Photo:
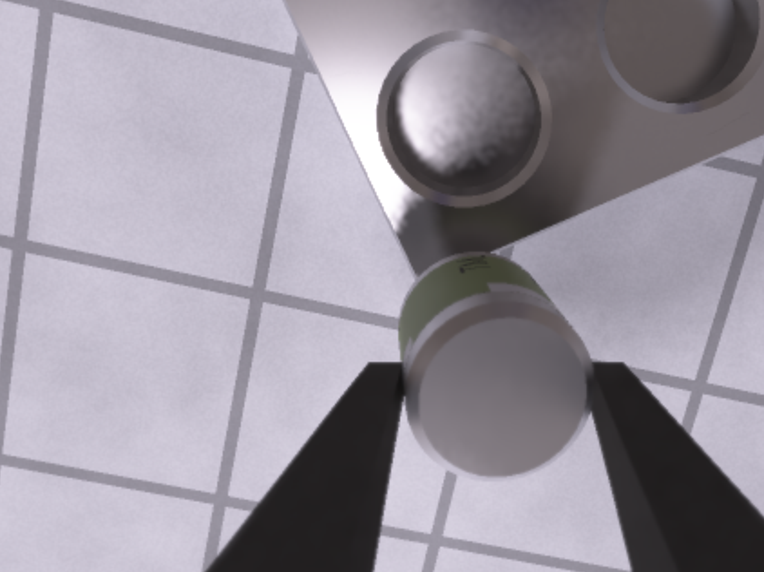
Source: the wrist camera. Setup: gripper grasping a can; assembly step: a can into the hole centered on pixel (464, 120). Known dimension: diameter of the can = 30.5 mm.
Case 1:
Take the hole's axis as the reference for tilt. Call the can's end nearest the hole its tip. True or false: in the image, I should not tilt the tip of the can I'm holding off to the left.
True

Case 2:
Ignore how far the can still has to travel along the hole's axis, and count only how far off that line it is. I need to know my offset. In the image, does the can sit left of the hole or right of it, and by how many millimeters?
Right of it, 1.5 mm

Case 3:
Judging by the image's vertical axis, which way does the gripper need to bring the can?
Up

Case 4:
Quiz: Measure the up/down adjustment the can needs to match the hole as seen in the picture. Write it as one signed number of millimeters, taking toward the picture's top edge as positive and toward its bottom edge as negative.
+40.4 mm

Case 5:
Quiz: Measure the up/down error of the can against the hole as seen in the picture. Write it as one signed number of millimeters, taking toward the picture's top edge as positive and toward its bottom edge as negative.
-40.4 mm
